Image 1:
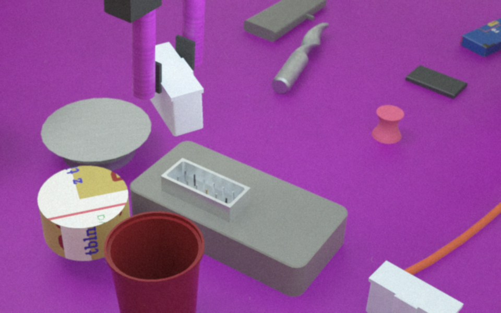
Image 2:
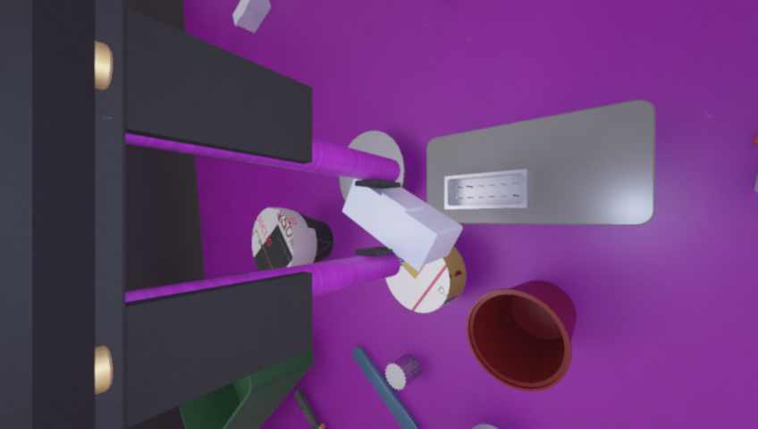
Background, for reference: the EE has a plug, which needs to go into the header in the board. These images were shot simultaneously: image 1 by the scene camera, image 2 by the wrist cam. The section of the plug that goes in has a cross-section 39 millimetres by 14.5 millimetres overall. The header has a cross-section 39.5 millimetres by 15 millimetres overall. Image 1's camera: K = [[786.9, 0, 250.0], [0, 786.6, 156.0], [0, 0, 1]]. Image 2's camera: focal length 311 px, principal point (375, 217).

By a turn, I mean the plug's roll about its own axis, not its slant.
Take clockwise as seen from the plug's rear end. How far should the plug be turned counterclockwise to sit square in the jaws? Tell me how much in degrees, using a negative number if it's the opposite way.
31
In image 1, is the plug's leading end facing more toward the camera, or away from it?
Away
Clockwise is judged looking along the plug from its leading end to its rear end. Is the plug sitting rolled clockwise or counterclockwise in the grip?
Counterclockwise
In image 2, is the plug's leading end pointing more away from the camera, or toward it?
Away
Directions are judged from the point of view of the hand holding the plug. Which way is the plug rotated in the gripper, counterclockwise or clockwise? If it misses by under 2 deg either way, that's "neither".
Clockwise
